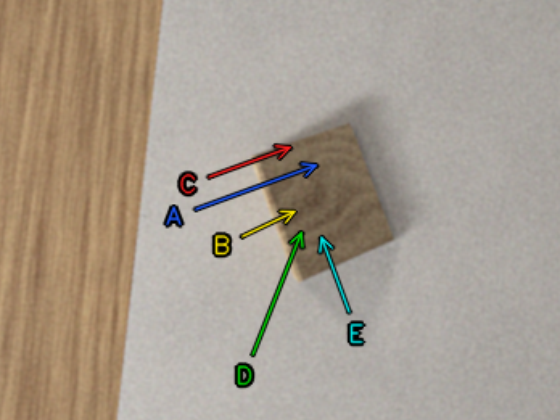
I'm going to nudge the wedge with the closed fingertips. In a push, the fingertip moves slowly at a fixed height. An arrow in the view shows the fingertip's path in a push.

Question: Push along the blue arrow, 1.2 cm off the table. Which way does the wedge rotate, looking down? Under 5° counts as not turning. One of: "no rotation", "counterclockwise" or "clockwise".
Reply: clockwise
